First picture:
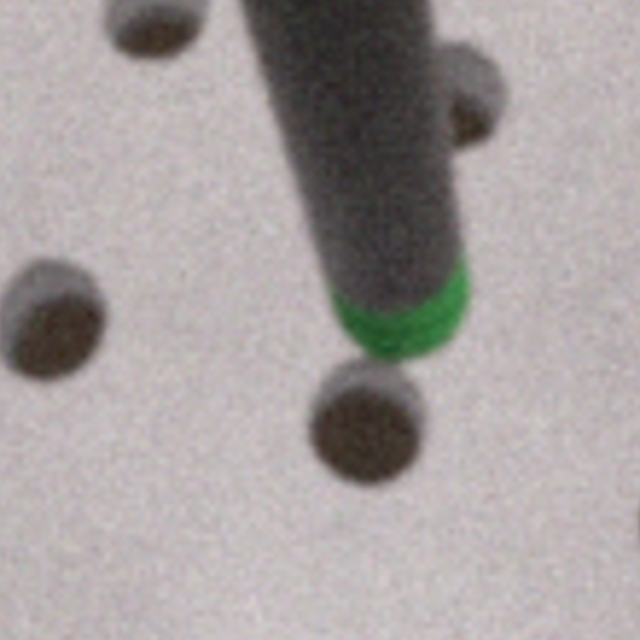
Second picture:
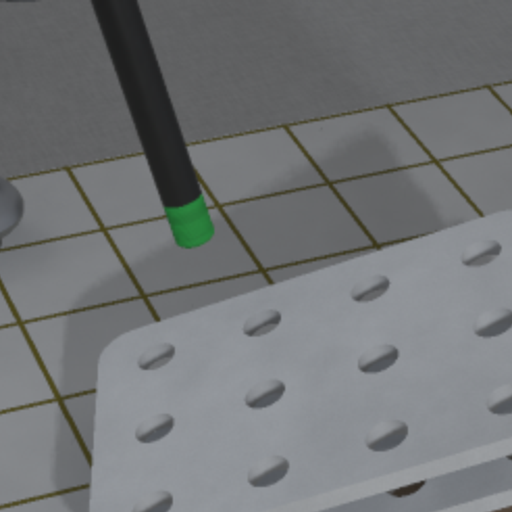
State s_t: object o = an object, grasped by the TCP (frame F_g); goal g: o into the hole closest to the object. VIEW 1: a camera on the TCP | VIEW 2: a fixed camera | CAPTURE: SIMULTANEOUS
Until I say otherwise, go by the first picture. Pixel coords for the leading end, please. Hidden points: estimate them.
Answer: x=401, y=293
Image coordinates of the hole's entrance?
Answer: x=367, y=420
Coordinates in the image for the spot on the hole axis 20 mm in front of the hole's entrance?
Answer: x=370, y=390
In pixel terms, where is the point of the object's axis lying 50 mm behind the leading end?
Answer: x=350, y=62
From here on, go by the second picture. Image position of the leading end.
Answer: x=196, y=239
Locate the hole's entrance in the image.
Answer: x=264, y=393
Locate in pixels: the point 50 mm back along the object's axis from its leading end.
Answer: x=143, y=86
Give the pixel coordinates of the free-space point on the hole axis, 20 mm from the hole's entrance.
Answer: x=242, y=347
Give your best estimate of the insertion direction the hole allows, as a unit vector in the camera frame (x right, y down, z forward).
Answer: [0.34, 0.68, 0.65]
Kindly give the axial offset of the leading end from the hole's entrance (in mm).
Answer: 63.4 mm
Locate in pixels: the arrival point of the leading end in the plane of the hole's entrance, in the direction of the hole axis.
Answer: x=269, y=395
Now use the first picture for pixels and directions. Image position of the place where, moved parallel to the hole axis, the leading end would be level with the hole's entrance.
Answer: x=384, y=410
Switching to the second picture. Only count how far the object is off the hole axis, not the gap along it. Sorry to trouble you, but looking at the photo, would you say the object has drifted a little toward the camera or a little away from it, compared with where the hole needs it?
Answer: toward
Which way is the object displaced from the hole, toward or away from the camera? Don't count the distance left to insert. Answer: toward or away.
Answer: toward
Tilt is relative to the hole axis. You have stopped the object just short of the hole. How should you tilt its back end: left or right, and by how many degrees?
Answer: Left, 6°
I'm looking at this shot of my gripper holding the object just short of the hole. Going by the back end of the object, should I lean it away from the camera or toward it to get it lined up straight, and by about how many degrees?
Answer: Toward the camera, 6°
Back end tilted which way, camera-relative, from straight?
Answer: Away from the camera.
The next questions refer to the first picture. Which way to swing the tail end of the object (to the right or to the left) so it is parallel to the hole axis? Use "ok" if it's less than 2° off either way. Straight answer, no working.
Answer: Right
